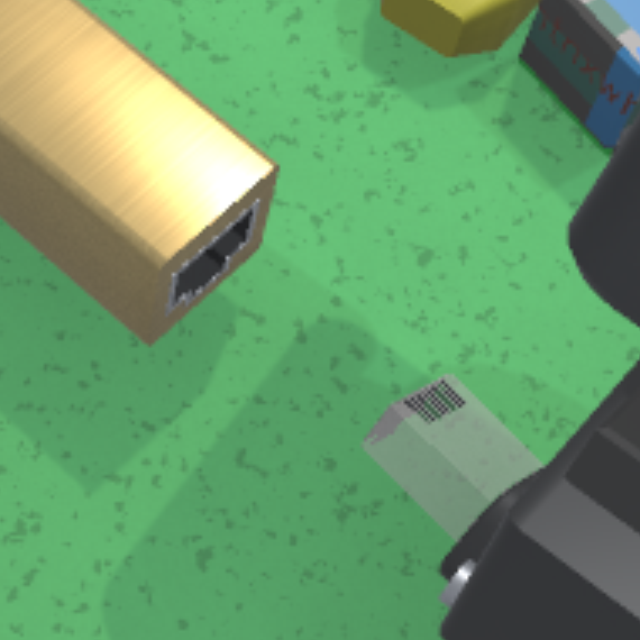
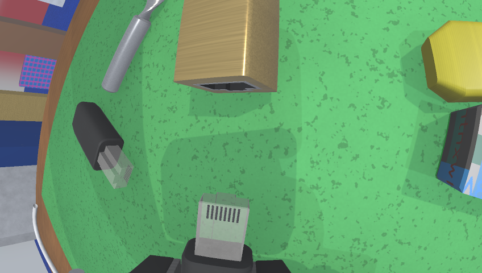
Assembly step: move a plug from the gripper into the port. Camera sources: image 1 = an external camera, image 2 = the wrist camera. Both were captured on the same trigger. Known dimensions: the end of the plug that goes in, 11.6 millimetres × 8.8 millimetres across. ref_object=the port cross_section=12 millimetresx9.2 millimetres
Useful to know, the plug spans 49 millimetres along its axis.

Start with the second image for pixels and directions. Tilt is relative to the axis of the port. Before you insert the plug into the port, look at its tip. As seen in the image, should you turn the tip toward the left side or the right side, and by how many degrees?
The left side, 4.2 degrees
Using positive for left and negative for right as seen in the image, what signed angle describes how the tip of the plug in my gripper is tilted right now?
-4.2°
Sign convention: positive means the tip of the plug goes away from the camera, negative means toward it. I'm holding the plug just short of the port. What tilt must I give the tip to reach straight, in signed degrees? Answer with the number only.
2.8
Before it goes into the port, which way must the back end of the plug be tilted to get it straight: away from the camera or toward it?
The back end must be tilted 2.8° toward the camera.
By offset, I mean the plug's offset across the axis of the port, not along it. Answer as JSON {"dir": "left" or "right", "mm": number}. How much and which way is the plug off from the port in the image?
{"dir": "right", "mm": 1.0}
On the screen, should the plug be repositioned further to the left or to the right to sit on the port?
It should be repositioned further to the left.
